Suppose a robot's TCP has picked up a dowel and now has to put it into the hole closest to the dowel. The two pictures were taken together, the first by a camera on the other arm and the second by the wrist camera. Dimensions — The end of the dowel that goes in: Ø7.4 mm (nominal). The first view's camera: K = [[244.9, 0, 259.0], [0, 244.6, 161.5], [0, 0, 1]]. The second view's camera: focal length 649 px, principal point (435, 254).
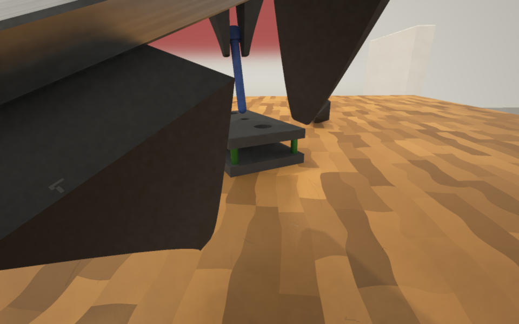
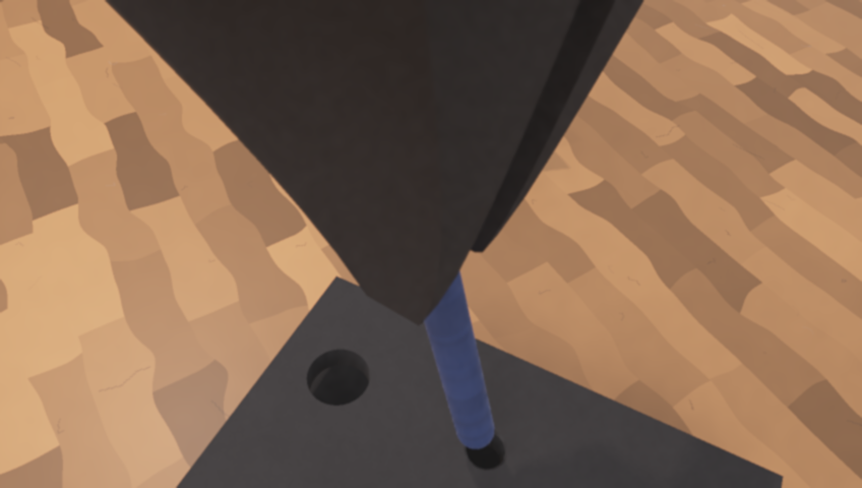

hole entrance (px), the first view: (244, 118)
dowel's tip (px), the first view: (242, 113)
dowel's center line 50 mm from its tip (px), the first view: (235, 53)
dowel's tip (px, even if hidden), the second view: (477, 439)
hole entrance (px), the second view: (485, 448)
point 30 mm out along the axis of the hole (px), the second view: (507, 377)
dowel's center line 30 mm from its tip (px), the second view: (452, 341)
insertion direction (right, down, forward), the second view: [-0.06, 0.63, 0.78]
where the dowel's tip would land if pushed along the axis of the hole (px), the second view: (475, 448)
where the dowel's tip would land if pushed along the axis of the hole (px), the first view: (243, 118)

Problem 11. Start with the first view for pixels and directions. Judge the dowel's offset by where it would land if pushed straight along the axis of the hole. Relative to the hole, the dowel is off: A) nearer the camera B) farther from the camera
B

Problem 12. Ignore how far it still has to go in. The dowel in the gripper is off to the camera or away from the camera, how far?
Away from the camera, 1.5 mm.

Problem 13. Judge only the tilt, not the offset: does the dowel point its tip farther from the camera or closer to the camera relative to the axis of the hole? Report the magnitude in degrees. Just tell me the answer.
closer, 16°

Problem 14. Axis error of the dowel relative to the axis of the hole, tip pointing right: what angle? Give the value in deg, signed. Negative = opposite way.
+5

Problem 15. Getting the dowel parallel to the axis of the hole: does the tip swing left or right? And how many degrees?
left, 5°

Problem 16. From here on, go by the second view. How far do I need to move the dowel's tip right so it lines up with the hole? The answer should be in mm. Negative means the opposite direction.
+2.0

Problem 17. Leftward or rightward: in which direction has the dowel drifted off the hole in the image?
Leftward

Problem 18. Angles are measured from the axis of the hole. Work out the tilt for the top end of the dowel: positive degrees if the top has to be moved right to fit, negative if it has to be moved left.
+16°
